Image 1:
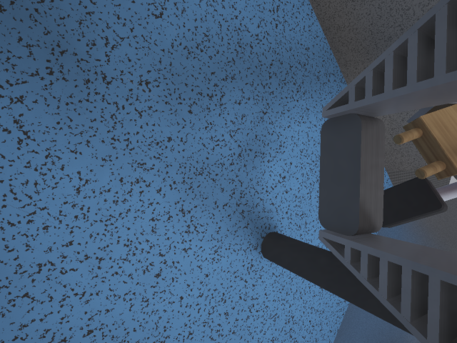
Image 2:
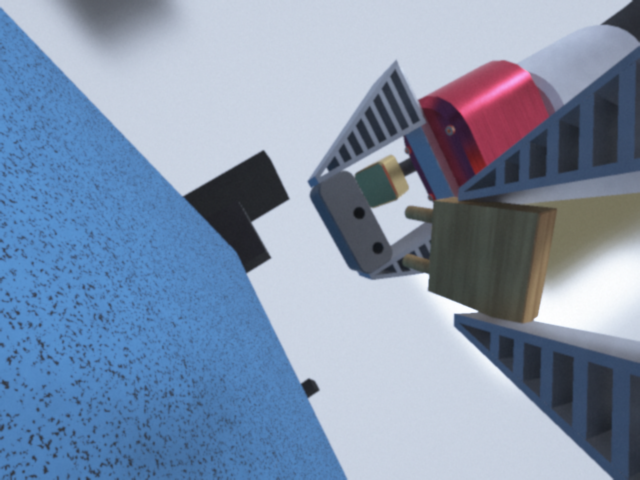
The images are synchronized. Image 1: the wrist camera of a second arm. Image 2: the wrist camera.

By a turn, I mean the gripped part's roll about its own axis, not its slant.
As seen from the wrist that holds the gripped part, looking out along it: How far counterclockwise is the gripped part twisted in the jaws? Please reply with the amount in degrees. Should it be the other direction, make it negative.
14
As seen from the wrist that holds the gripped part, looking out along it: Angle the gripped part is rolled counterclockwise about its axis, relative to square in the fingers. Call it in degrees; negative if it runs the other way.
14
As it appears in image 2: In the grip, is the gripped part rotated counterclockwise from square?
yes
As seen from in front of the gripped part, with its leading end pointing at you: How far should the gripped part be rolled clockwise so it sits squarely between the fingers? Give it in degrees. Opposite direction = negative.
-14
